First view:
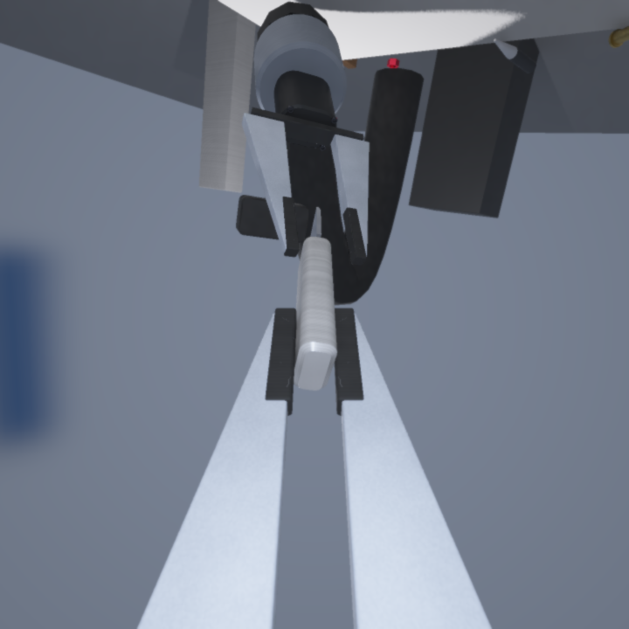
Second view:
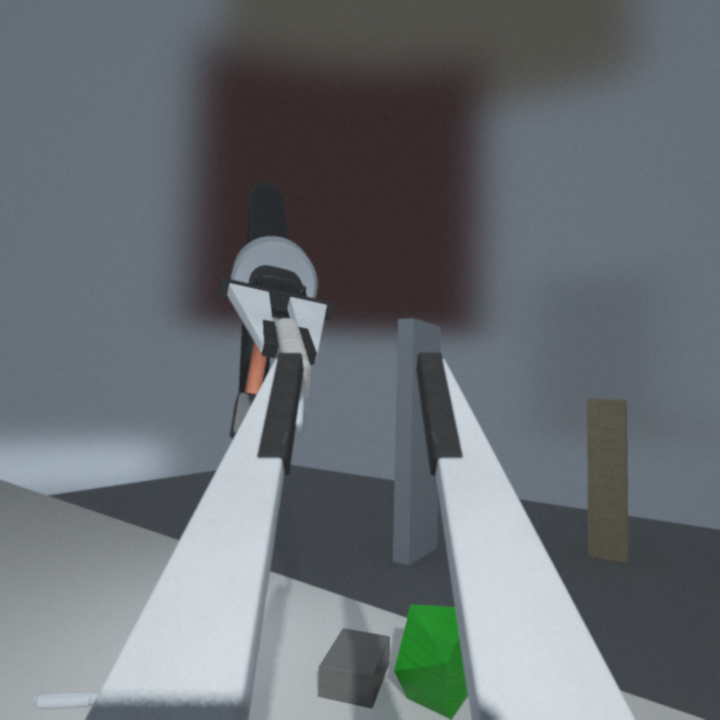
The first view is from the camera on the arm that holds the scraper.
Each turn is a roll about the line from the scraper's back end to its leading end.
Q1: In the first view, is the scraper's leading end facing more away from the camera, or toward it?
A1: Away
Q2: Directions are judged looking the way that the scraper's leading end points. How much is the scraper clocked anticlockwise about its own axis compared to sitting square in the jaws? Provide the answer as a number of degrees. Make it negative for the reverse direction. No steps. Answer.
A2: -11
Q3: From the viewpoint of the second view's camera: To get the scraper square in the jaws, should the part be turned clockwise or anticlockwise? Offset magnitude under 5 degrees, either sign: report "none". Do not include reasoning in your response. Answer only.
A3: Clockwise
